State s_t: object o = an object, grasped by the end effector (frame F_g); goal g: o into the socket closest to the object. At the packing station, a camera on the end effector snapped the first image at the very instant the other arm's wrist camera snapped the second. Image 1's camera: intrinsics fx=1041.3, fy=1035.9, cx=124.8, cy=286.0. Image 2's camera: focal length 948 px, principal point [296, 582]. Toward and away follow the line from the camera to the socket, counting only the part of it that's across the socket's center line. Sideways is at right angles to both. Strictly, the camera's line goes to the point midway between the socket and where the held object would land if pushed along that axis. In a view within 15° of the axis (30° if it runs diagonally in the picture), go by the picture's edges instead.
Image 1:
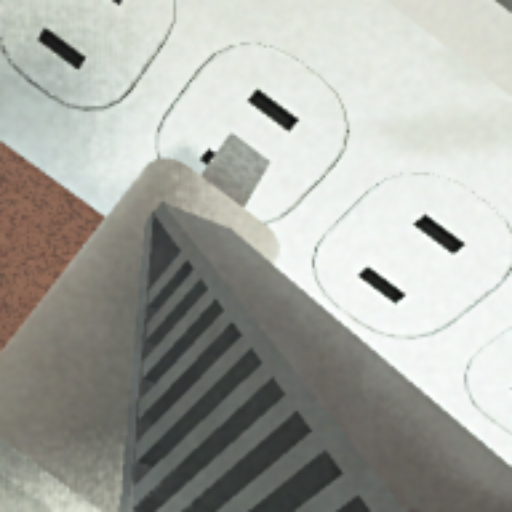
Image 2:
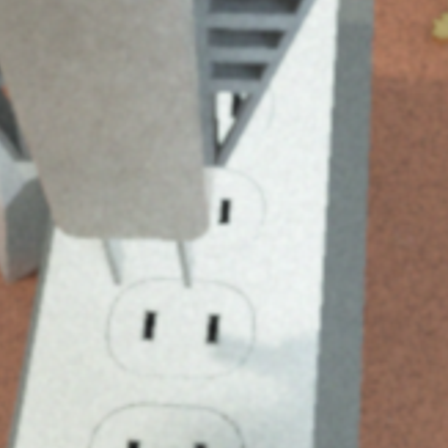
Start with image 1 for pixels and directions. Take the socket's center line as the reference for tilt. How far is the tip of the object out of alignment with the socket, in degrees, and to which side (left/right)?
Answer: 2 degrees, right
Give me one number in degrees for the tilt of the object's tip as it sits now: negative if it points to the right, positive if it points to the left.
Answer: -2°
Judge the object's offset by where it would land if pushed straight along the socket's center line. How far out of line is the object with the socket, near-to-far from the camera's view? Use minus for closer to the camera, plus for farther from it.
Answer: -3.1 mm
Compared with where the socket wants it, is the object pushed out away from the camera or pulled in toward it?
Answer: Pulled in
